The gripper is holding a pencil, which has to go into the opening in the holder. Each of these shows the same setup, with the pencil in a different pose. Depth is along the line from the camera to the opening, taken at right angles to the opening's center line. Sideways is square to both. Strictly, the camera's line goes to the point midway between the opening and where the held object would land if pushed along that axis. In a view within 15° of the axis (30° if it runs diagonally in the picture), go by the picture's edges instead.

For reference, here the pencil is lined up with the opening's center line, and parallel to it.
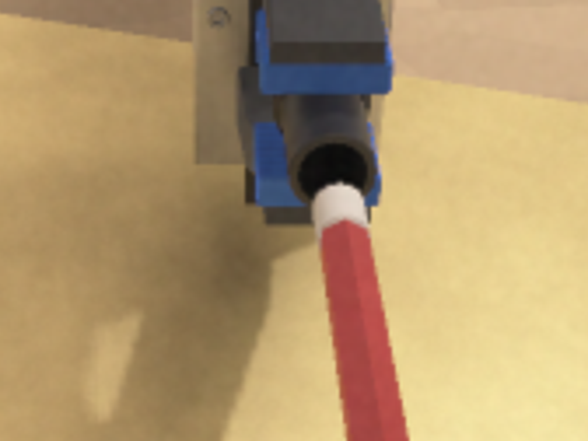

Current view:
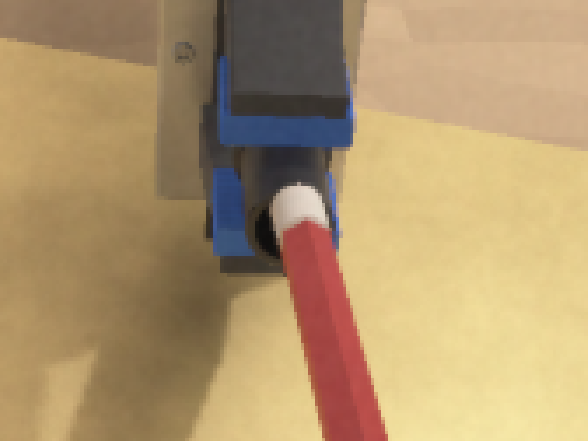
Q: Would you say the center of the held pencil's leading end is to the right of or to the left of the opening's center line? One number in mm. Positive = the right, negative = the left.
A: 1.4

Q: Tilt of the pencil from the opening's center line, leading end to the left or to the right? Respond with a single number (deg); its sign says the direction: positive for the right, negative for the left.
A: -4
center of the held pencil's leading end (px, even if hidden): [296, 204]
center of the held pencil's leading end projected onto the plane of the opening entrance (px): [295, 200]

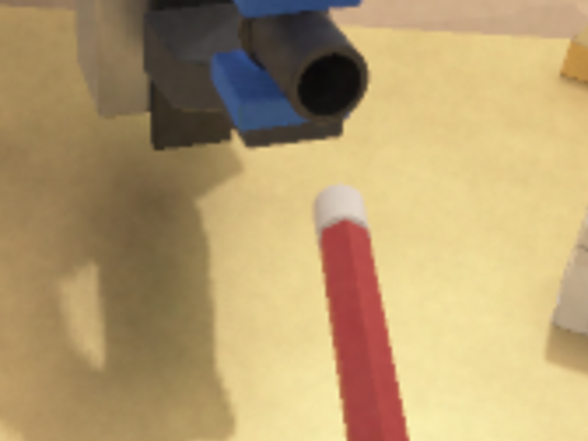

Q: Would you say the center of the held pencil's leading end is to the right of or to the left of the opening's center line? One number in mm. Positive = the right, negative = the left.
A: -10.4

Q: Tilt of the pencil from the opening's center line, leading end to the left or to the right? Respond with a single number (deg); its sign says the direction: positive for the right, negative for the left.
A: 12
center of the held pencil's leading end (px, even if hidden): [337, 204]
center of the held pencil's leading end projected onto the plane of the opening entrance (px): [285, 126]
